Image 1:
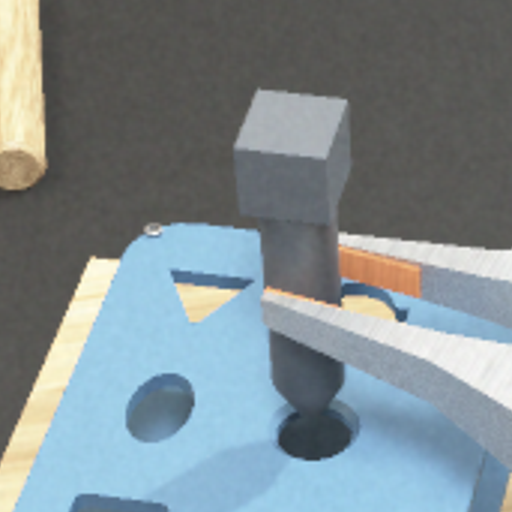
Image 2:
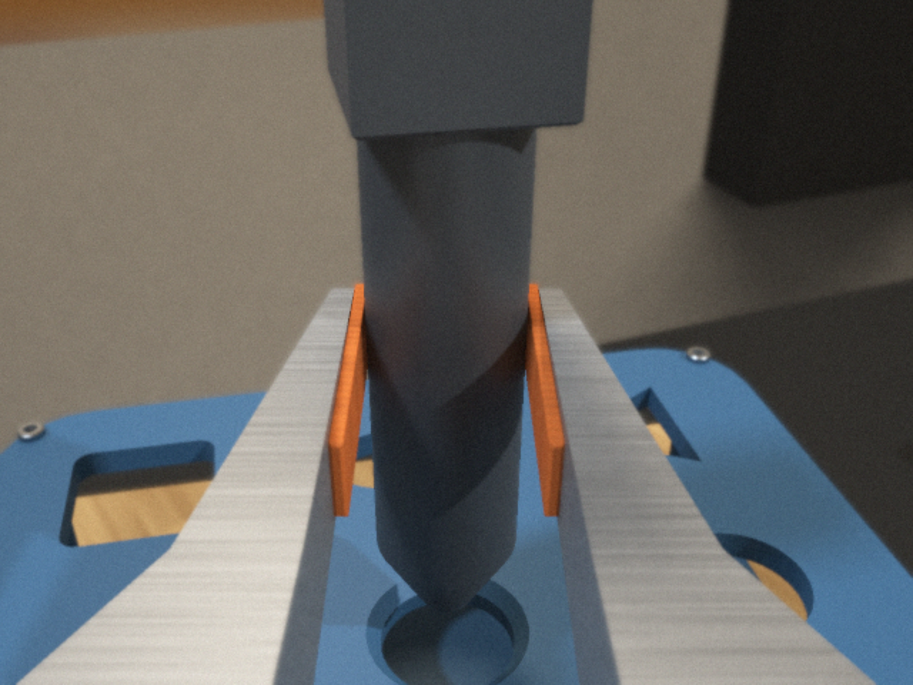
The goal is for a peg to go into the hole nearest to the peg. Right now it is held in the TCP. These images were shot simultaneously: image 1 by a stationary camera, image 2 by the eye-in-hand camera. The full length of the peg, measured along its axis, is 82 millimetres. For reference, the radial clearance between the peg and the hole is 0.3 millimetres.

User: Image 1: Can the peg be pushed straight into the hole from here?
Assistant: Yes. It's lined up and straight, so slide it straight in.
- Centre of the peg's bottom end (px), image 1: [311, 408]
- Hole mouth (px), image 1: [314, 427]
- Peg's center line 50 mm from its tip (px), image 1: [299, 239]
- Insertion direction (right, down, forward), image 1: [0.03, 0.71, 0.71]
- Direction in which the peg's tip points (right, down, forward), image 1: [0.03, 0.71, 0.71]
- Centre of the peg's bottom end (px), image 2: [446, 593]
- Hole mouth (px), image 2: [447, 629]
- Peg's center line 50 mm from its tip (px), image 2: [446, 230]
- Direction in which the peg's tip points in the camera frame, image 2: [0.00, 0.85, 0.53]
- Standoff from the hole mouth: 6 mm
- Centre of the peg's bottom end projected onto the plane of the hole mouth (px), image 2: [446, 627]
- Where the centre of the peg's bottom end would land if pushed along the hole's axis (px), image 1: [312, 428]
